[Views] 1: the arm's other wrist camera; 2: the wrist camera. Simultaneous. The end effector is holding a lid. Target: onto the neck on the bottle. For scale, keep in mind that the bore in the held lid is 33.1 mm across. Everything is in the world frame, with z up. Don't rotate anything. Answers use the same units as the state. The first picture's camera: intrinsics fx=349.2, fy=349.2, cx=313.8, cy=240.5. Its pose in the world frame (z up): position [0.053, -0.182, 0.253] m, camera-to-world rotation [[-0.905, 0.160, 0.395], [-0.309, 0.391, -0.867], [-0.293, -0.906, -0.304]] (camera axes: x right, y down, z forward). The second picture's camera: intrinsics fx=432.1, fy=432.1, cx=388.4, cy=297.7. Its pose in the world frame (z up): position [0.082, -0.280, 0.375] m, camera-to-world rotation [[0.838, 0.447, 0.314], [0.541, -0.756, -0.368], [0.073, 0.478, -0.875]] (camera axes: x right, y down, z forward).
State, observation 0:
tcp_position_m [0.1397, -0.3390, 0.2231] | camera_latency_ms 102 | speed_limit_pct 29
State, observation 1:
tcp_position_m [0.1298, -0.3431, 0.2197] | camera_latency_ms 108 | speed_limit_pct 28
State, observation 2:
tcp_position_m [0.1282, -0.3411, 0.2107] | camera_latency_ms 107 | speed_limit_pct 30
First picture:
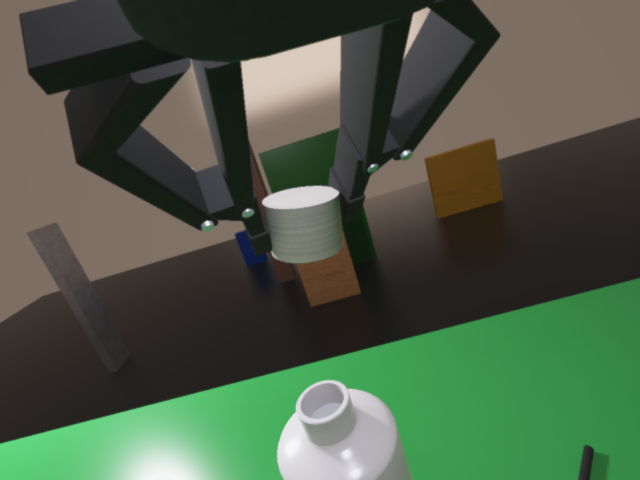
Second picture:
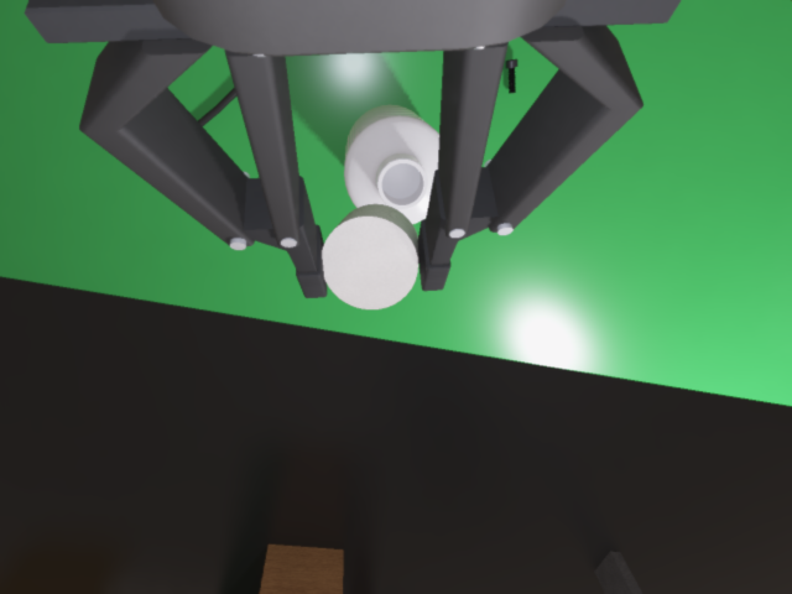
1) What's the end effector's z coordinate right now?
0.2107 m

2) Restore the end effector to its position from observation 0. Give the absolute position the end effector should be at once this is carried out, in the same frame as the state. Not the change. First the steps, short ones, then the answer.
Now at [0.1282, -0.3411, 0.2107]
Move by [0.0115, 0.0021, 0.0124]
x: 0.1282 + 0.0115 = 0.1397
y: -0.3411 + 0.0021 = -0.3390
z: 0.2107 + 0.0124 = 0.2231
Final answer: [0.1397, -0.3390, 0.2231]

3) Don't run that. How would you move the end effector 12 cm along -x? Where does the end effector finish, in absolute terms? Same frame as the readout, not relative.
[0.0082, -0.3411, 0.2107]
